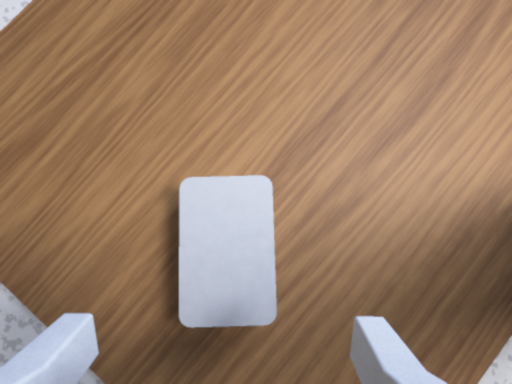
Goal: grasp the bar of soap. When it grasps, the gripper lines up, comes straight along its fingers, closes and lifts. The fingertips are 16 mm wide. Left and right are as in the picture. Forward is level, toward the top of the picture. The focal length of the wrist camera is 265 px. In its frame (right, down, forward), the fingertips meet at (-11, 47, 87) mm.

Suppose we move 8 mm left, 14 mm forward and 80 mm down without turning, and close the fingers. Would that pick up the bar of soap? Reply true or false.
true

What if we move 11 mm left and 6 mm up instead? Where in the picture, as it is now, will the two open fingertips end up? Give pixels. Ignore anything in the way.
(48, 343) and (322, 346)

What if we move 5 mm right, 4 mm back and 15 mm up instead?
(78, 375) and (391, 378)
